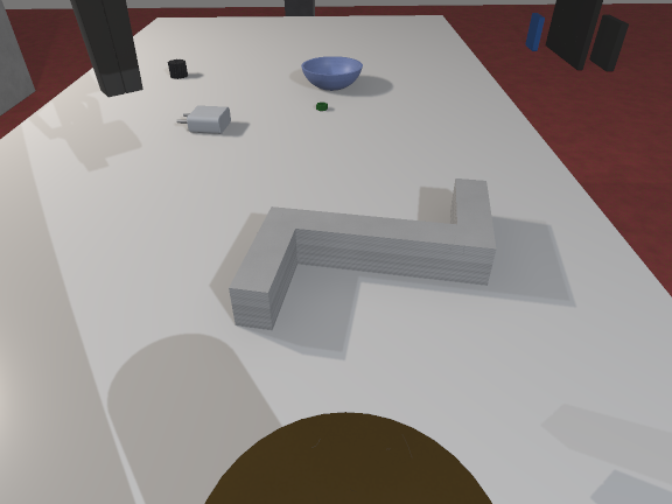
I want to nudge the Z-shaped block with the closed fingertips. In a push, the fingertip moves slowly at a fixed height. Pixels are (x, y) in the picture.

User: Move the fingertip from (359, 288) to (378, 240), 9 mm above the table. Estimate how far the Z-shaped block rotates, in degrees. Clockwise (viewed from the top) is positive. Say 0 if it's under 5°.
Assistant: 0
